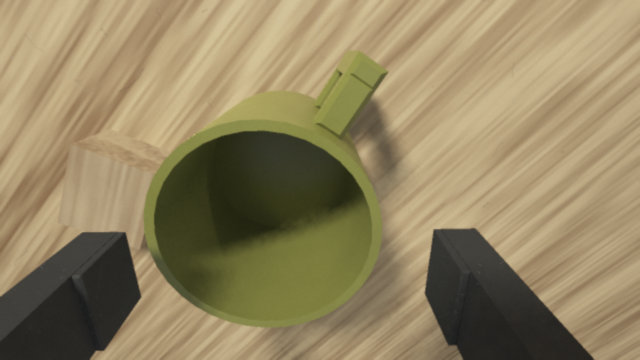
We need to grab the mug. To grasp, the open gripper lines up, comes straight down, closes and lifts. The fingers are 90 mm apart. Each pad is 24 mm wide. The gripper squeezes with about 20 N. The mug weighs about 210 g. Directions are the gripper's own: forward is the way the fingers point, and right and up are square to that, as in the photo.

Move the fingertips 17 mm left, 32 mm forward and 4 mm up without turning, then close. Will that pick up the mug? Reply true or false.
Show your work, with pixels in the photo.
Open fingertips: (130, 206) and (360, 204)
Their height above the table: 61 mm
Way in: a finger hits the mug at (374, 194).
Answer: false

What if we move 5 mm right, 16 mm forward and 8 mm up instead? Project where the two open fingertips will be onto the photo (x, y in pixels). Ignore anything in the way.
(169, 218) and (431, 216)

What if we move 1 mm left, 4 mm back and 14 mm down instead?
(131, 311) and (422, 307)
